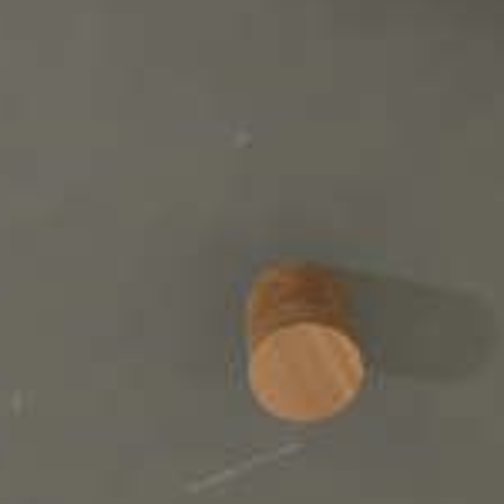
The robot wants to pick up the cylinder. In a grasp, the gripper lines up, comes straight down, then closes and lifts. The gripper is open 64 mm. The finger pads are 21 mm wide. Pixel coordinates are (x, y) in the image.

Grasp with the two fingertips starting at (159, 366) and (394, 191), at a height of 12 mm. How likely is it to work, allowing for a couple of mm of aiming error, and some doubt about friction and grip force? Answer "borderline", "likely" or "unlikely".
borderline
